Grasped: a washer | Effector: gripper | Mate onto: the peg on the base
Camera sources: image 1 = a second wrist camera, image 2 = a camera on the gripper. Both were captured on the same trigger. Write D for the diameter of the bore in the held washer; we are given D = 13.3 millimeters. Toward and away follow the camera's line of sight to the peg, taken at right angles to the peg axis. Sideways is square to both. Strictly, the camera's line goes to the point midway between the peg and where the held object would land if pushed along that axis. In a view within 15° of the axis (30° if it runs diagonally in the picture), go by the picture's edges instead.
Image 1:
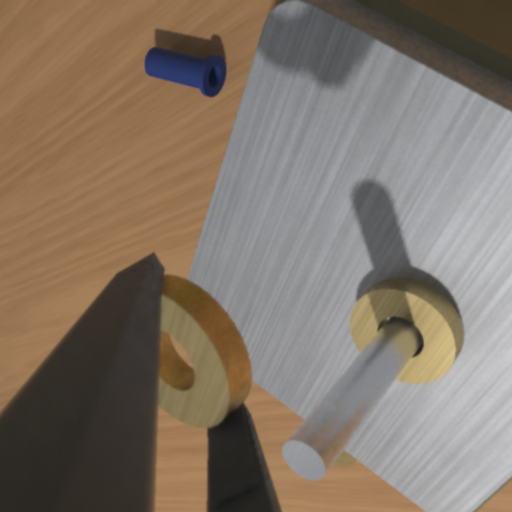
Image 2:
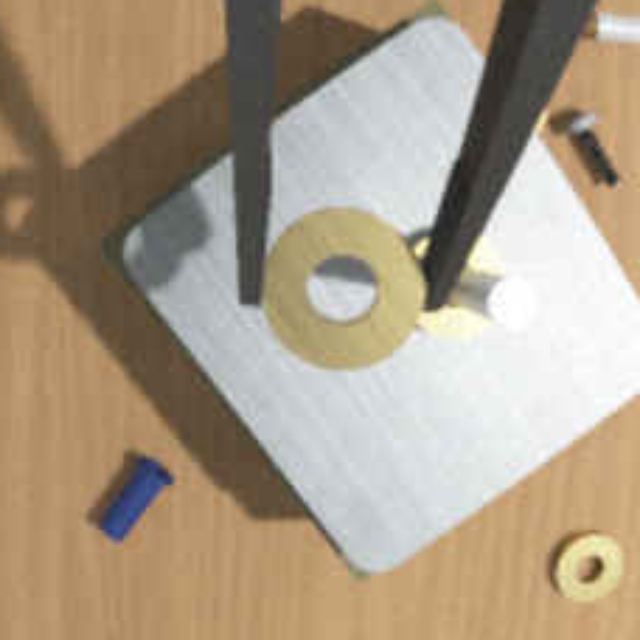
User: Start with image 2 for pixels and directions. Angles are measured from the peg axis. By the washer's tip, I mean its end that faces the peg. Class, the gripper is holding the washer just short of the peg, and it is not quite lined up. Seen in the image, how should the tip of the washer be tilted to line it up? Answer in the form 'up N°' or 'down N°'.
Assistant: down 5°
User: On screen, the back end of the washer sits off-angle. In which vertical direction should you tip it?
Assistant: Up
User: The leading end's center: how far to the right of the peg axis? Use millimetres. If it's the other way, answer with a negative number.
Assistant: -38.5
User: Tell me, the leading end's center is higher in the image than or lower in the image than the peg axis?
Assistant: Higher
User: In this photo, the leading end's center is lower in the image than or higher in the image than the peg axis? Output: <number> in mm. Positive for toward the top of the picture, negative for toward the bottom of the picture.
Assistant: +3.3
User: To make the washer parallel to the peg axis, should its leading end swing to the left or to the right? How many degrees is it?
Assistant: 3° left
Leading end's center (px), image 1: (193, 343)
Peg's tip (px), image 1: (303, 460)
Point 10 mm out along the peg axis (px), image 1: (279, 490)
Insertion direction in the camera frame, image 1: [0.60, -0.47, 0.65]
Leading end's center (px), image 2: (341, 285)
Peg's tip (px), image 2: (513, 303)
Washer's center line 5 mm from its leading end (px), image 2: (342, 289)
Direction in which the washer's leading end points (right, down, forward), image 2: [0.10, -0.36, 0.93]
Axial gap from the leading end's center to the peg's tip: 13.5 mm
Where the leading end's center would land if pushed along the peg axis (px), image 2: (334, 280)
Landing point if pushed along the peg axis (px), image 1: (232, 309)
